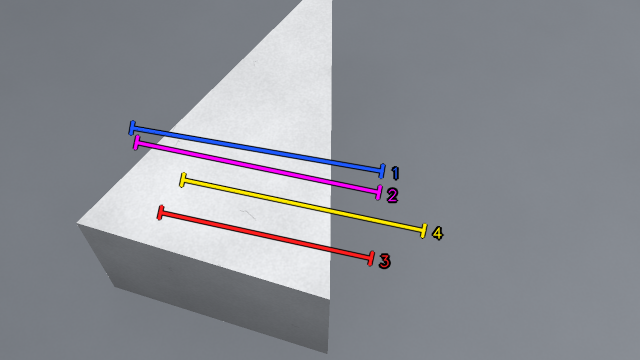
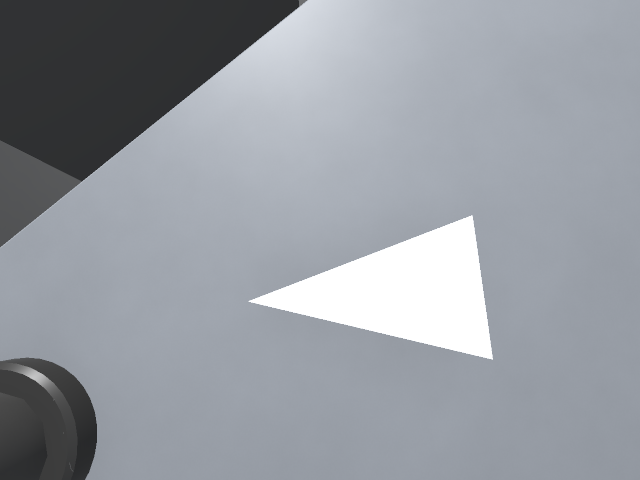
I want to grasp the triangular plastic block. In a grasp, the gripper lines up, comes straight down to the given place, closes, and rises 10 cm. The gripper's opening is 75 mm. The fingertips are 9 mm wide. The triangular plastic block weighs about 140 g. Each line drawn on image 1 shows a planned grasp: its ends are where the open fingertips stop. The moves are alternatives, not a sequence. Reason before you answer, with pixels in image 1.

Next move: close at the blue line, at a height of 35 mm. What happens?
Open fingertips: (131, 127) and (382, 171)
Way in: clear.
The fingers overlap it by 6 mm from their tips.
Width at the pads: 47 mm
Once gripped, the pads press on it about 15° from head-on.
Weight: about 140 g
Center of mass: (257, 183), 3 mm horizontally from the middle of where it's gripped
The pads can hold that.
Answer: It's held firmly, and lifts cleanly.

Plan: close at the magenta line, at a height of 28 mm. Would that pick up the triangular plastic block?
Open fingertips: (136, 142) and (378, 192)
Way in: clear.
The fingers overlap it by 13 mm from their tips.
Width at the pads: 47 mm
Once gripped, the pads press on it about 15° from head-on.
Weight: about 140 g
Center of mass: (257, 183), 1 mm horizontally from the middle of where it's gripped
The pads can hold that.
Answer: Yes.
